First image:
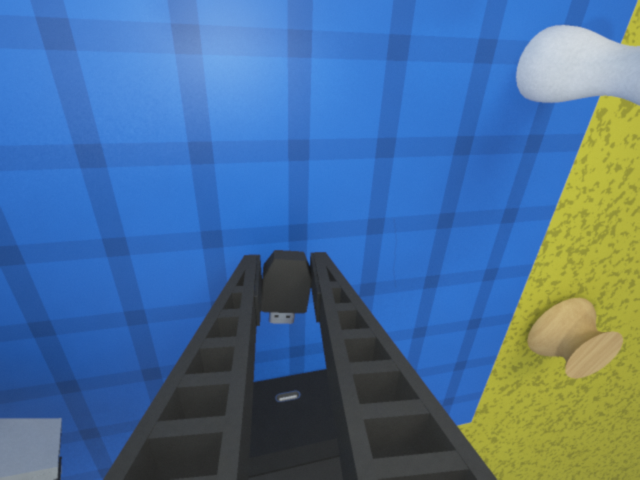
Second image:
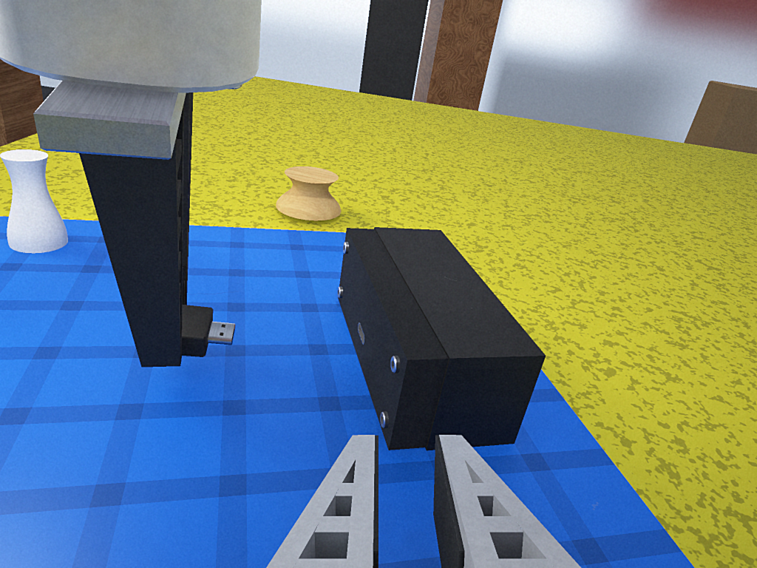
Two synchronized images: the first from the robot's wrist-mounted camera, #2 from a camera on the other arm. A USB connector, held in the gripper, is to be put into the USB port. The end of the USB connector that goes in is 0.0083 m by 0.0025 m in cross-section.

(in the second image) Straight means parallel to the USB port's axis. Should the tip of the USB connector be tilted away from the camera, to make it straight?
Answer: Yes
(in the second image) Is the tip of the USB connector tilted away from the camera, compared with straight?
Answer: No
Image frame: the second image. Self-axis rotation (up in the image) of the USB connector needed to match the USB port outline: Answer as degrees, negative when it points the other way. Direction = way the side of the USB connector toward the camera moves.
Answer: 7
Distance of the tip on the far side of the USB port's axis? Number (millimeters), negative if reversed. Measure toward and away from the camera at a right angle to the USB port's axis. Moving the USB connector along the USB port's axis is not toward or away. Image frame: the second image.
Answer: -2.0
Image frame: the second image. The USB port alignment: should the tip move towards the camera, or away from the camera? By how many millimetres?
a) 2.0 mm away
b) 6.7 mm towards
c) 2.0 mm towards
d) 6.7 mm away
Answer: a
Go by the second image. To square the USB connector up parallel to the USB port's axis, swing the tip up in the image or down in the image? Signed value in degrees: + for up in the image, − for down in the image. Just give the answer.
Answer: 6
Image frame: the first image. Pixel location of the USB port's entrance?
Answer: (287, 396)
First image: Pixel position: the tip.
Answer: (281, 321)
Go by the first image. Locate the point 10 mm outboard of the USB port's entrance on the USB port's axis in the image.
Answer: (287, 378)
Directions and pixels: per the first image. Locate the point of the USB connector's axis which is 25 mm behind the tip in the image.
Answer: (289, 257)
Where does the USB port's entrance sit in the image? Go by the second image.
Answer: (361, 333)
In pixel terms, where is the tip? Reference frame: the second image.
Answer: (233, 334)
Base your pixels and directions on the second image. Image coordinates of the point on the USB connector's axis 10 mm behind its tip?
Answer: (198, 331)
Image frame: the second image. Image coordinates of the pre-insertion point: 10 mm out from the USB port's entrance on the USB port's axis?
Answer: (330, 333)
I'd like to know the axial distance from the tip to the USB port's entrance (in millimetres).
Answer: 39.2 mm
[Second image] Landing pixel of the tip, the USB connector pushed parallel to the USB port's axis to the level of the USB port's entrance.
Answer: (362, 332)
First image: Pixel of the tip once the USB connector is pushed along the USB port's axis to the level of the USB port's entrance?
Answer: (284, 399)
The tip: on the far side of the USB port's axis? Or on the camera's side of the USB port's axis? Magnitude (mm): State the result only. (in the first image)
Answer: Camera's side, 1.5 mm
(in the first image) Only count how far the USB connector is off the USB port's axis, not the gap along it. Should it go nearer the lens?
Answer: No
